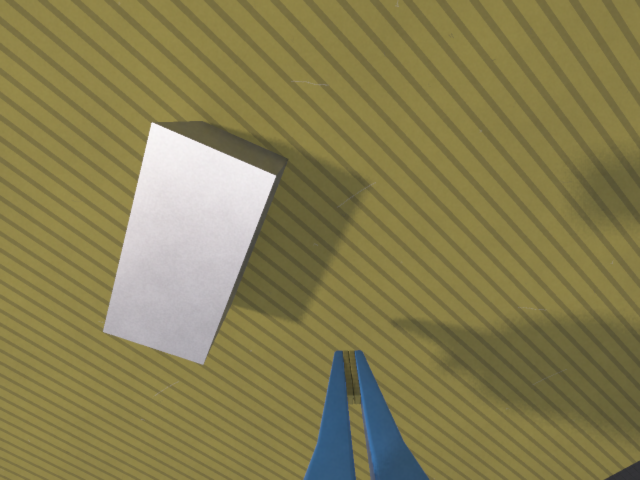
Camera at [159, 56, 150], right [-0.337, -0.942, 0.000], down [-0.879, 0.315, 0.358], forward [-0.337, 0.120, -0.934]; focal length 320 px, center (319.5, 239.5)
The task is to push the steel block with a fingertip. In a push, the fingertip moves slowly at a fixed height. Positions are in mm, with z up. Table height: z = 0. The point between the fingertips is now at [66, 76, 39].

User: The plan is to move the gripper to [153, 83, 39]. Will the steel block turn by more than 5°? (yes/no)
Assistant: yes
